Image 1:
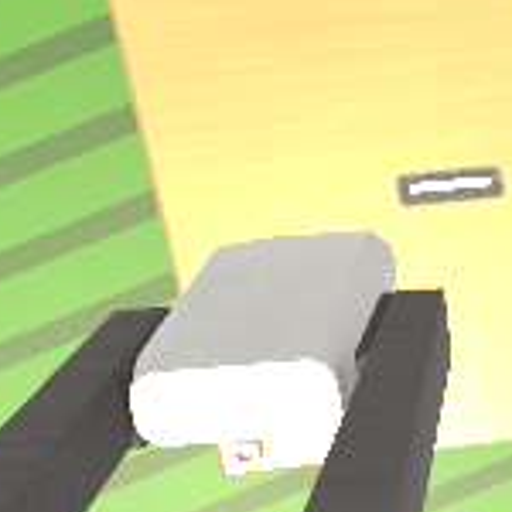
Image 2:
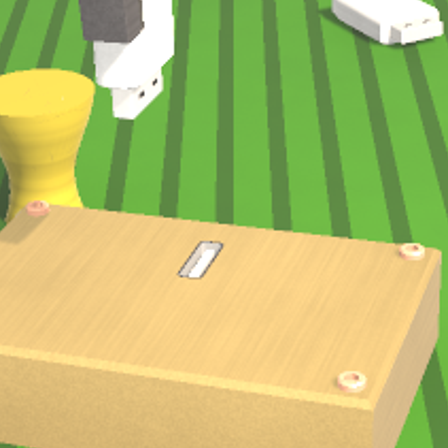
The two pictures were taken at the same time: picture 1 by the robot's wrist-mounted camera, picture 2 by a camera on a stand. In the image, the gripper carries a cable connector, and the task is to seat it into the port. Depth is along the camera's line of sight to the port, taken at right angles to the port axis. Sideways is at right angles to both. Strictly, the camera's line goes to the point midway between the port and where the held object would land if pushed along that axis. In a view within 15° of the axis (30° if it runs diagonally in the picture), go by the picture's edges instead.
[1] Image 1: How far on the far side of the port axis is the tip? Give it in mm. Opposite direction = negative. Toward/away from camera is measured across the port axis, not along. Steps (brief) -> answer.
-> Image 1: tip at [316, 248], port at [450, 186]
Image 2: tip at [138, 103], port at [201, 259]
Let g be the gap along the axis, d the offset away from image 1's camera, and s the offset to the right in image 1
s ≈ -14.3 mm
In image 1 it looks 12.8 mm out along the axis: 0.36 g + 0.93 d + 0.08 s = 12.8
In image 2 it looks 32.0 mm out along the axis: 0.88 g - 0.35 d + 0.31 s = 32.0
Solving: g = 41.0 mm, d = -0.9 mm
=> -0.9
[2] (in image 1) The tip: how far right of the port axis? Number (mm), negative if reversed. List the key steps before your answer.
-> Tip at [316, 248], port at [450, 186]
Gap along the axis ≈ 41.0 mm
Pushed straight in, it lands at [366, 150]
Its miss has a component of 91.2 px left
Scale that way ≈ 6.39 px/mm
Offset = 91.2 / 6.39 = 14.3 mm
=> -14.3
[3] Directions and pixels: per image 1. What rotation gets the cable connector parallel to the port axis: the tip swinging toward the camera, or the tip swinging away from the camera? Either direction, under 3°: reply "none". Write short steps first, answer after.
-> If it were straight, the cable connector would be seen about 25° from end-on
It's seen about 25° from end-on
Its back end leans 25 - 25 = 0°
=> none
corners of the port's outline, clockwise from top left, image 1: [397, 177], [498, 167], [502, 195], [402, 205]
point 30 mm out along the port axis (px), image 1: [428, 258]
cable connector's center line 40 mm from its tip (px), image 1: [240, 396]
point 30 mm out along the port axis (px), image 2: [195, 133]
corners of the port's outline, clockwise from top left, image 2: [202, 241], [222, 244], [199, 278], [178, 275]
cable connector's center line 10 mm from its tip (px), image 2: [135, 56]
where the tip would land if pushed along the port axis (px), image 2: [150, 281]
